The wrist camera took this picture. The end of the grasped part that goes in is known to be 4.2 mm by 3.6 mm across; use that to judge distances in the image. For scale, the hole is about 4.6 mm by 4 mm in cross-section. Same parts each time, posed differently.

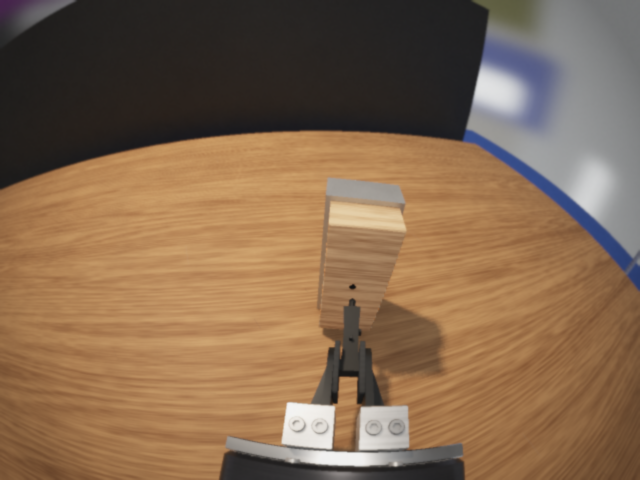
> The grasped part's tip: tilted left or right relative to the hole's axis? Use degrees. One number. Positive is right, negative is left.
+2
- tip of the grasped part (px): (352, 300)
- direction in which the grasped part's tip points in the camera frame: [0.10, -0.62, 0.78]
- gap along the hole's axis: 8 mm

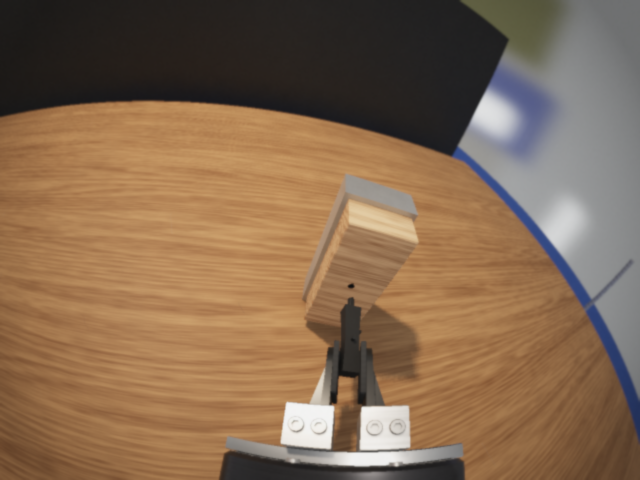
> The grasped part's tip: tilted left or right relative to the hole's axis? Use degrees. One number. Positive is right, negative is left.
0
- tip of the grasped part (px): (350, 299)
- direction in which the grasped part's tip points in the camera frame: [0.08, -0.66, 0.75]
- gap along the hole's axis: 9 mm

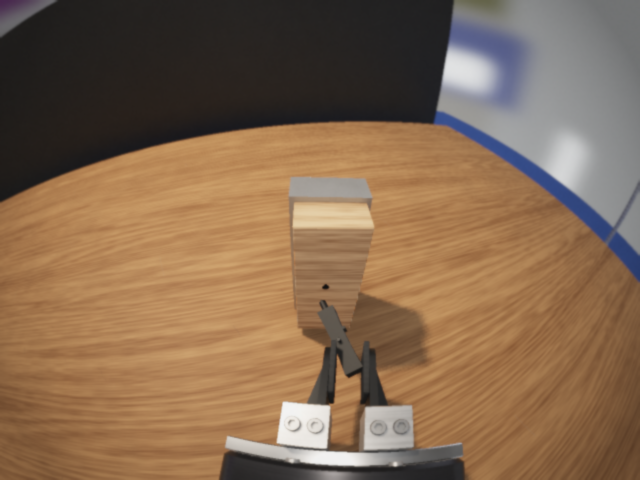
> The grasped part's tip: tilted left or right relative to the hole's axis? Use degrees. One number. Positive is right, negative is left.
-18
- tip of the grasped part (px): (322, 302)
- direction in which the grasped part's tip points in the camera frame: [-0.35, -0.62, 0.70]
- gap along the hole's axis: 8 mm

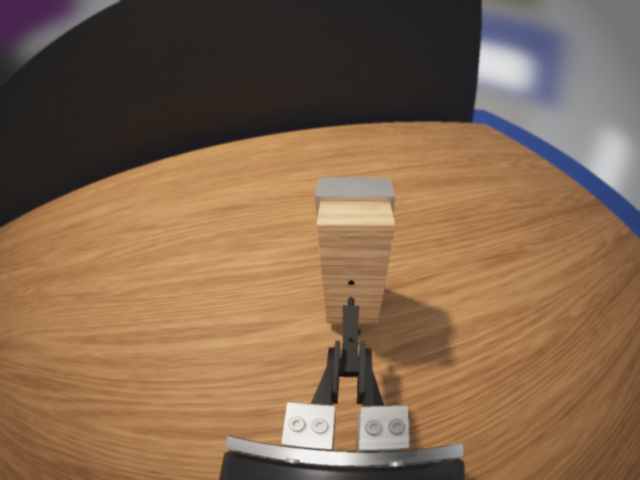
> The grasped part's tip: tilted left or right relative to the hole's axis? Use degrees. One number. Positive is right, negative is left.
0
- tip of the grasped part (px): (351, 299)
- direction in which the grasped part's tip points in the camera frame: [0.08, -0.66, 0.75]
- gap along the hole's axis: 11 mm

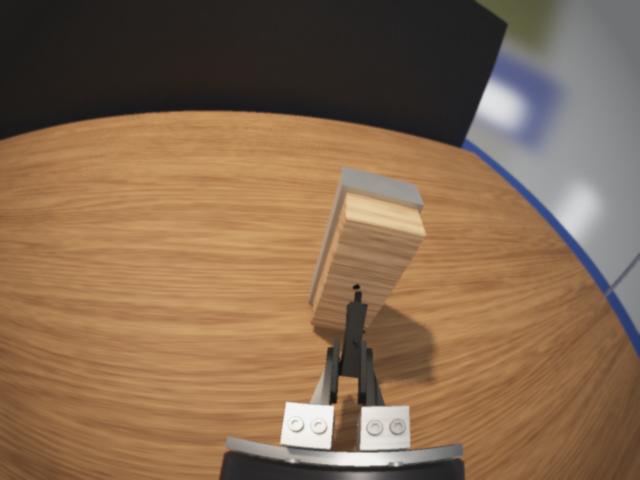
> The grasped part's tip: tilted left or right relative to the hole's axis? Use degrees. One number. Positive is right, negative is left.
+6
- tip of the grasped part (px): (358, 292)
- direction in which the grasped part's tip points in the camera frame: [0.16, -0.85, 0.51]
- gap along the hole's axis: 3 mm

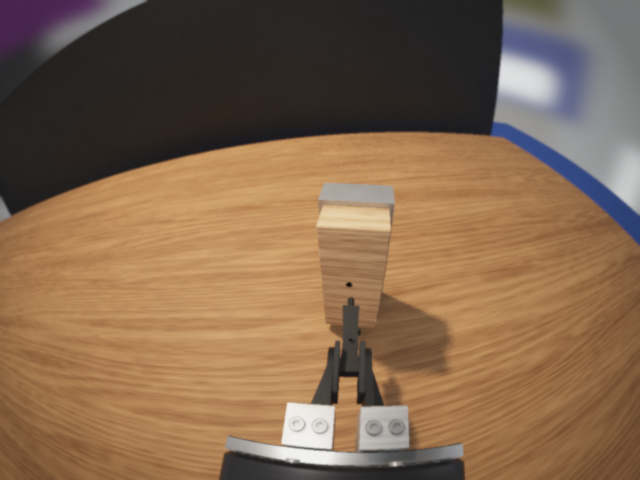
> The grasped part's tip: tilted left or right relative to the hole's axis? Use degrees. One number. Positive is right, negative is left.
-5
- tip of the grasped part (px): (351, 299)
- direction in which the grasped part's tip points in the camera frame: [0.08, -0.66, 0.75]
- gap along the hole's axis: 14 mm

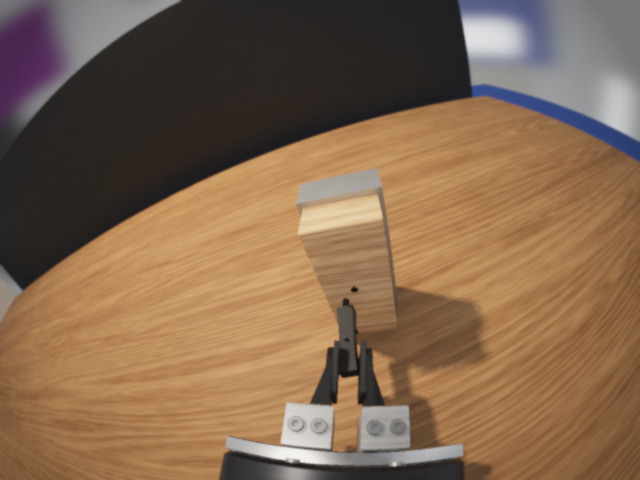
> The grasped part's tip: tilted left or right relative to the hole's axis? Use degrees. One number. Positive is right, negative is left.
-2
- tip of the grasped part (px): (345, 300)
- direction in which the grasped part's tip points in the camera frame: [0.02, -0.63, 0.78]
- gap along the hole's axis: 0 mm
